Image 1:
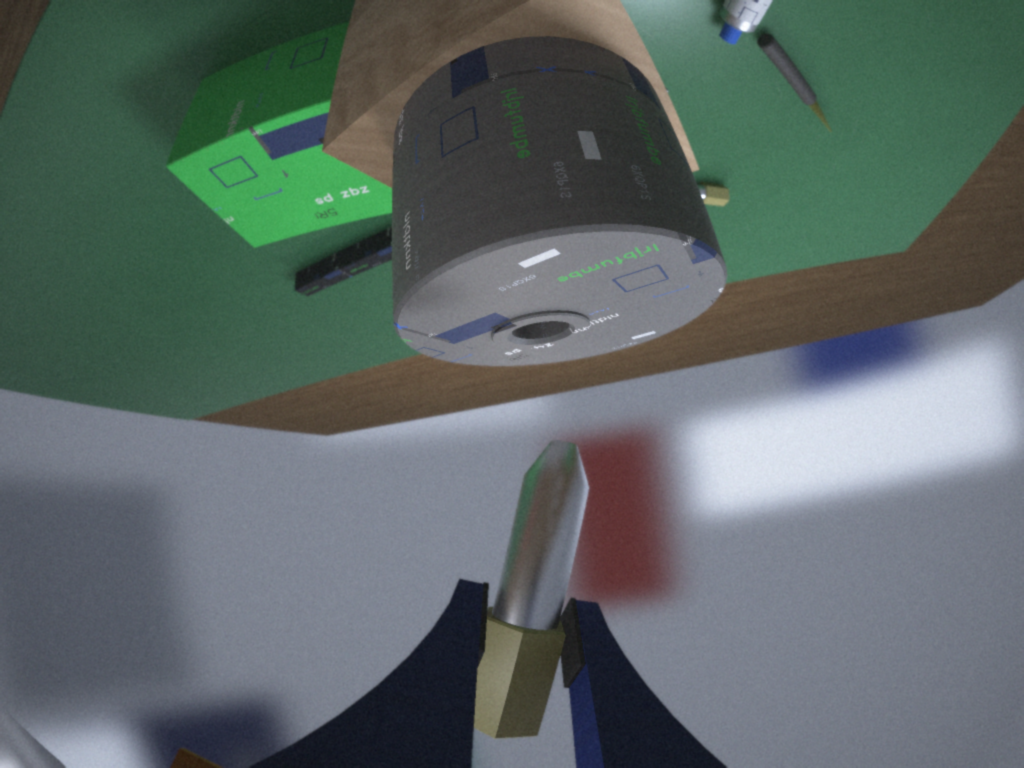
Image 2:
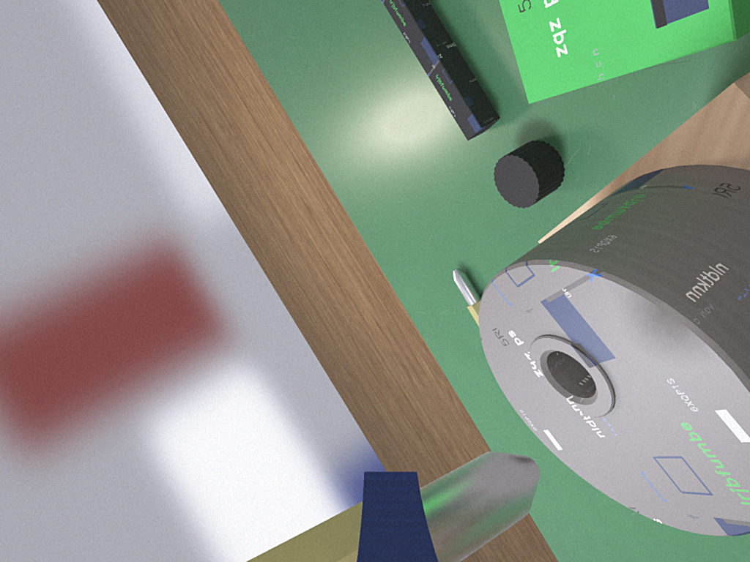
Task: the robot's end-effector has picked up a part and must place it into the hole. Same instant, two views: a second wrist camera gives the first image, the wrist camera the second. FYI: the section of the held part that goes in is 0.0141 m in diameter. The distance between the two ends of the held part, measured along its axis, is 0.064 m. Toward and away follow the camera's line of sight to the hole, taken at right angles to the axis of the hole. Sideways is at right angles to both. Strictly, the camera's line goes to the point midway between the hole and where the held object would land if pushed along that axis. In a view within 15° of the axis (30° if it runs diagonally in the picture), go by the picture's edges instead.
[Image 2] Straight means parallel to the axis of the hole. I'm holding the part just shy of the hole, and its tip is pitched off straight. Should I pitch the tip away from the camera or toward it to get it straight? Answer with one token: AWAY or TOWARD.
TOWARD
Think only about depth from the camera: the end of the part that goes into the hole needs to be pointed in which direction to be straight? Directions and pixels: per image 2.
Toward the camera
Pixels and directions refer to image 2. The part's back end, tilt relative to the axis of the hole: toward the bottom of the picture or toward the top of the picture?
Up
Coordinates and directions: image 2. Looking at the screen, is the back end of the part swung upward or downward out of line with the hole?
upward
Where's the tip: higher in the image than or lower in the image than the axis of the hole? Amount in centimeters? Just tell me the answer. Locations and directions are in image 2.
Lower, 0.88 cm
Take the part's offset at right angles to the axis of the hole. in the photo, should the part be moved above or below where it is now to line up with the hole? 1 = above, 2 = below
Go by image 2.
1
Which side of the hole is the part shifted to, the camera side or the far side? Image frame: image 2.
The camera side, 6.9 mm.
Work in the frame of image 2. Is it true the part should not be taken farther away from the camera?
No
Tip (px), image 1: (564, 443)
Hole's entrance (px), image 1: (541, 333)
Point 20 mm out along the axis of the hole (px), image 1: (552, 411)
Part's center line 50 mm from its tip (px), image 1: (513, 666)
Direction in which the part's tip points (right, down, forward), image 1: [0.22, -0.94, 0.28]
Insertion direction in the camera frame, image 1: [-0.12, -0.97, 0.22]
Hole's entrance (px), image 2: (567, 377)
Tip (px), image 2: (529, 468)
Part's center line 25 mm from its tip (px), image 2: (445, 520)
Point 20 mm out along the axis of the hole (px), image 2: (517, 422)
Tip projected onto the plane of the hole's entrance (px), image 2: (606, 393)
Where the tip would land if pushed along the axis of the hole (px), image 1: (545, 317)
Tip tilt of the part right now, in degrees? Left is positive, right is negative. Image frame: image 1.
-19°
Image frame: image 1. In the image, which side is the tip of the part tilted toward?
Right
